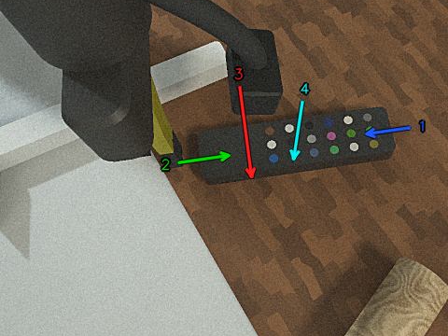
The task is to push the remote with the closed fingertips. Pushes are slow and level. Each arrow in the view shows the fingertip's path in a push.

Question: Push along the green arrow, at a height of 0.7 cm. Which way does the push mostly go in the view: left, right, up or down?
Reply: right

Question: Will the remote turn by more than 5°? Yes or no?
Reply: No
